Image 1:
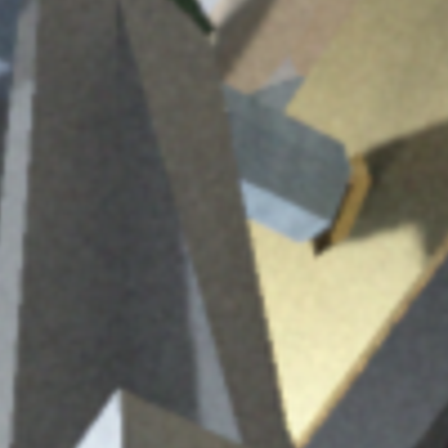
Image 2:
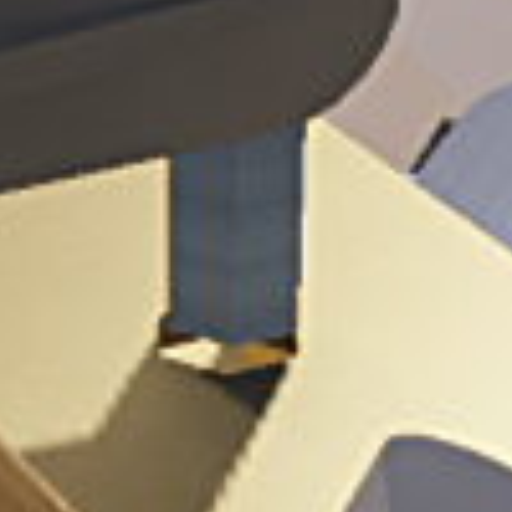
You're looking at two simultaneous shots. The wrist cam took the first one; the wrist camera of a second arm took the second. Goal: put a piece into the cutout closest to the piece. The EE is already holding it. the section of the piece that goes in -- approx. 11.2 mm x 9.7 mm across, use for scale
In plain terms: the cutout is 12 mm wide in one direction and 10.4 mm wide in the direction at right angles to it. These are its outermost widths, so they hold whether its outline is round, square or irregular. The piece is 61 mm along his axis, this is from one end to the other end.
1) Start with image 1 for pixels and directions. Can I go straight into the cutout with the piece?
Yes. It's lined up and straight, so guide it straight in.
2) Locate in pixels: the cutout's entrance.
(337, 204)
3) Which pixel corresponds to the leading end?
(322, 193)
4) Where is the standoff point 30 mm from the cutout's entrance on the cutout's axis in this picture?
(83, 77)
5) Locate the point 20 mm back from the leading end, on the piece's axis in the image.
(153, 109)
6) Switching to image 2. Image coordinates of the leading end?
(232, 312)
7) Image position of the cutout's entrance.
(227, 335)
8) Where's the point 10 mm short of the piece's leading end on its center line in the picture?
(235, 187)
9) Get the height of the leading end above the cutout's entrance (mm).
2.0
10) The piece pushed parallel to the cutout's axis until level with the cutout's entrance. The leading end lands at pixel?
(231, 336)
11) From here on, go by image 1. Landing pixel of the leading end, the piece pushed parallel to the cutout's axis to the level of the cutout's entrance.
(338, 201)
